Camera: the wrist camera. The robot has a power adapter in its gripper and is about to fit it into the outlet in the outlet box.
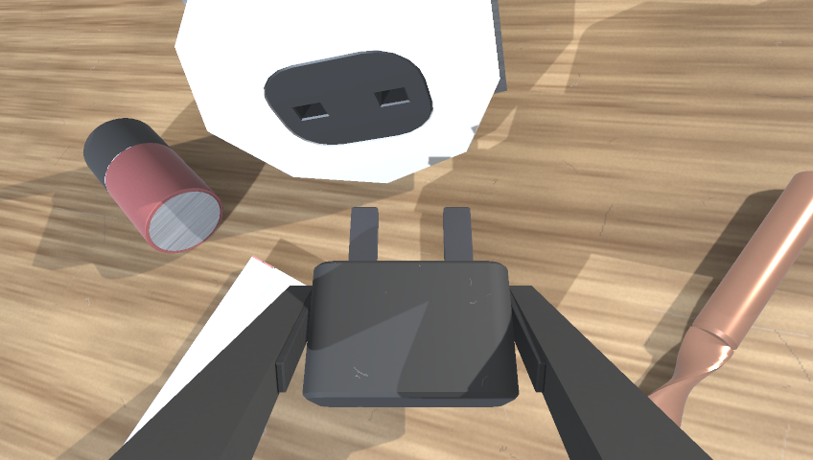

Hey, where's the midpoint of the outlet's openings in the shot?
(350, 104)

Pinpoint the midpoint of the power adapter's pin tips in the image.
(410, 209)

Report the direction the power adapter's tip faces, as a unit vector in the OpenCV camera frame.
[0.00, -0.90, 0.43]

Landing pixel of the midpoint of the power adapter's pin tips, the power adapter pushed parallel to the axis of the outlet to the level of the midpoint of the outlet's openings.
(409, 120)

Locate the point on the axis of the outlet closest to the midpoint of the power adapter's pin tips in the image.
(345, 197)

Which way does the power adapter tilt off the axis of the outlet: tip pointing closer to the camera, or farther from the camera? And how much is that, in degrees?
0°

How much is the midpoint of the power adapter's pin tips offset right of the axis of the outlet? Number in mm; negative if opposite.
15.4

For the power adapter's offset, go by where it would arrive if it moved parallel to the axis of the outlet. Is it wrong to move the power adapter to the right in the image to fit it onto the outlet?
Yes

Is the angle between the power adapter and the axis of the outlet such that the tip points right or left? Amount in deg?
Right, 1°

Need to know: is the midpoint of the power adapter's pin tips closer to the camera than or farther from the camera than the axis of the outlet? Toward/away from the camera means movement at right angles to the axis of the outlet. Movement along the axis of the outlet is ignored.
Farther

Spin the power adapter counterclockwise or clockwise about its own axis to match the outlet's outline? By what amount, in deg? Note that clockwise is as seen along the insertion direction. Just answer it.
Counterclockwise, 14°

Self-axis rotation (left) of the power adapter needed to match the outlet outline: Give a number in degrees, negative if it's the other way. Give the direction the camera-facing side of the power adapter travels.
14
